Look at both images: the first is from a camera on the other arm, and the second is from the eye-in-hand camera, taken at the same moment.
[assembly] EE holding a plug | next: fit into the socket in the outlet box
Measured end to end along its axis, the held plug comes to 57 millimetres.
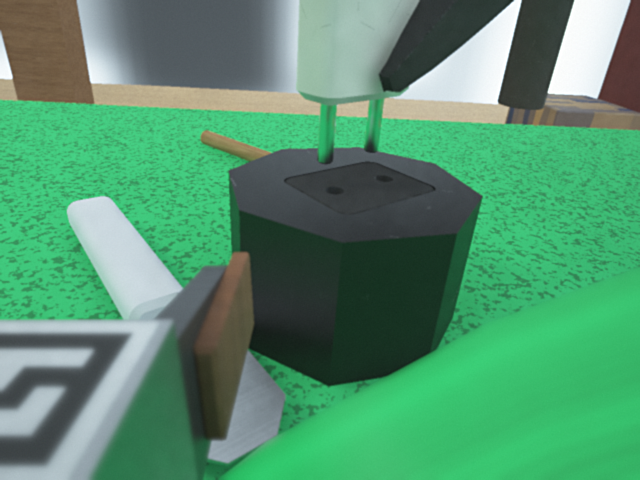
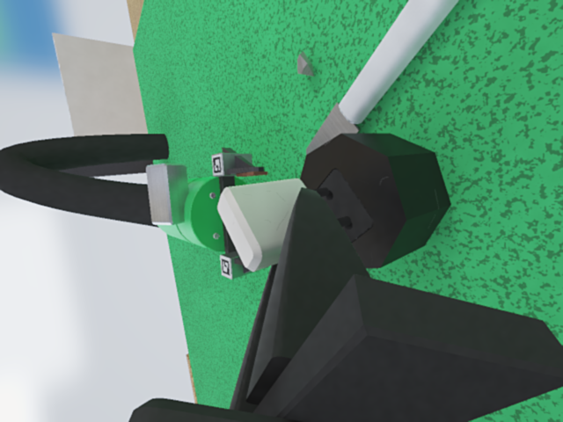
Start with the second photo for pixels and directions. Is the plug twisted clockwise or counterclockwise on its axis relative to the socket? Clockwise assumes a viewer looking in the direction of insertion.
counterclockwise
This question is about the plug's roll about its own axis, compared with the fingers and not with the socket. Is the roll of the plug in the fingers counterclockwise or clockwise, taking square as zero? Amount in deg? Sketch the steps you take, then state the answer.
Across its tip, its midline runs from x=324, y=188 to x=350, y=223
Square in the fingers, that would run from x=322, y=191 to x=352, y=220
So it's rolled about 10° clockwise
=> clockwise, 10 degrees
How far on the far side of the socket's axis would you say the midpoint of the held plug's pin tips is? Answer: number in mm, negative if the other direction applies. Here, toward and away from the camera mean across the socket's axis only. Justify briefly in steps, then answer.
The second photo: tip at x=337, y=205, socket at x=338, y=209
The first photo: tip at x=348, y=156, socket at x=360, y=184
Let g be the gap along the axis, d the offset away from the second photo's camera, and s the offset downward in the second photo
s ≈ -2.2 mm
In the second photo it looks 0.1 mm out along the axis: 0.69 g + 0.73 d + 0.01 s = 0.1
In the first photo it looks 7.6 mm out along the axis: 0.94 g - 0.33 d + 0.12 s = 7.6
Solving: g = 6.3 mm, d = -5.8 mm
=> -5.8
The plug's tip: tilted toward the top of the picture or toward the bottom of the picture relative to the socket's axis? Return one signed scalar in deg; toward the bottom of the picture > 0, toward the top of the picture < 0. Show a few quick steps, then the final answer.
Tip at x=337, y=205
50 mm back along its center line: x=249, y=225
If it were straight, that would be at x=249, y=225
The difference has a component of 0.0 px toward the bottom of the picture
At about 2.57 px/mm, that's 0.0 / 2.57 = 0.0 mm
Its back end leans asin(0.0 / 50) = 0° that way
=> 0
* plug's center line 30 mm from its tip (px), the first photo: x=359, y=43
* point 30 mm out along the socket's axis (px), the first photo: x=371, y=73
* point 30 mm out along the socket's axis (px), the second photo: x=294, y=220
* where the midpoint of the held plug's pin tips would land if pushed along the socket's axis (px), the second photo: x=345, y=203
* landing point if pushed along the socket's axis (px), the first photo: x=347, y=177
